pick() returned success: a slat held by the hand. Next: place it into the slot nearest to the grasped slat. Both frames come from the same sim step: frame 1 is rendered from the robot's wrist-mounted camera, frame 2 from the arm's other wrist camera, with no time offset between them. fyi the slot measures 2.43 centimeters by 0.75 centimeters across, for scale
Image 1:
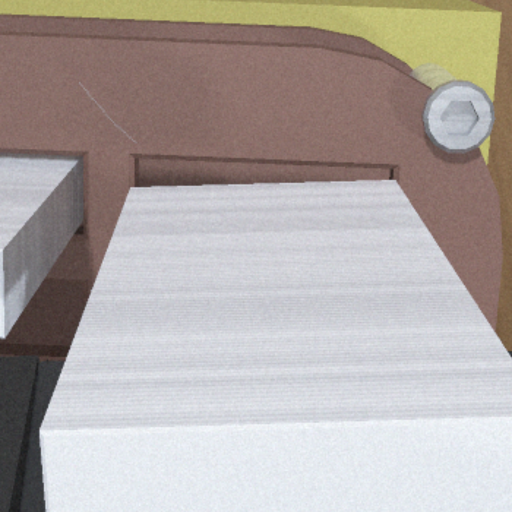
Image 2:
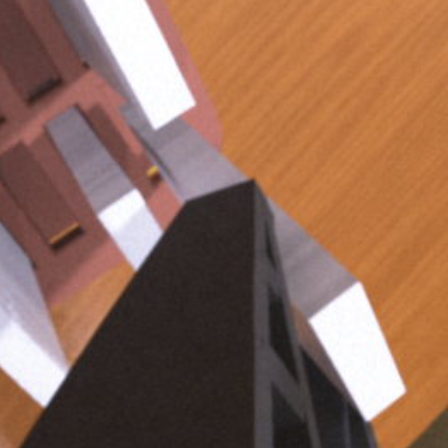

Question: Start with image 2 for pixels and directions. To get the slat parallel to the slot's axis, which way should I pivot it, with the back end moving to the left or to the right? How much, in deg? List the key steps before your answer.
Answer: Tip at [161, 145]
50 mm back along its center line: [307, 300]
If it were straight, that would be at [304, 291]
The difference has a component of 4.0 px to the right
At about 7.42 px/mm, that's 4.0 / 7.42 = 0.5 mm
Its back end leans asin(0.5 / 50) = 1° that way, so its tip points to the left
Final answer: 1 degree left
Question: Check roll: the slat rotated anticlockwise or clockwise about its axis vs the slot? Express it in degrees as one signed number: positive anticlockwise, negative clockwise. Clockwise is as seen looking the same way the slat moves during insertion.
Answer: 4
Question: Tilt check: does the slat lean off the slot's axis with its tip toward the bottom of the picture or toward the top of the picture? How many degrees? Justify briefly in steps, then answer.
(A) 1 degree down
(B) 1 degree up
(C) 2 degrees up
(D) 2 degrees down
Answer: Tip at [161, 145]
50 mm back along its center line: [307, 300]
If it were straight, that would be at [304, 291]
The difference has a component of 9.9 px toward the bottom of the picture
At about 6.56 px/mm, that's 9.9 / 6.56 = 1.5 mm
Its back end leans asin(1.5 / 50) = 2° that way, so its tip points toward the top of the picture
Final answer: C
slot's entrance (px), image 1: [262, 204]
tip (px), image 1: [263, 218]
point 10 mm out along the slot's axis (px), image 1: [261, 225]
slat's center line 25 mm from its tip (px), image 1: [272, 289]
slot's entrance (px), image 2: [144, 130]
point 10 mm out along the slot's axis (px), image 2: [161, 147]
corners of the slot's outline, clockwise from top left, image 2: [98, 90], [133, 68], [185, 166], [155, 186]
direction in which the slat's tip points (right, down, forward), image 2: [-0.48, -0.55, 0.68]
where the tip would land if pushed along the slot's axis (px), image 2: [146, 129]
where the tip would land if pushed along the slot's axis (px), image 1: [264, 200]
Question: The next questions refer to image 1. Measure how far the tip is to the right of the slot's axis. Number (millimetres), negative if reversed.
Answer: 0.2
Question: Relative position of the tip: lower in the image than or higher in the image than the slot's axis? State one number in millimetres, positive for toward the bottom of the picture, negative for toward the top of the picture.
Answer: -0.4
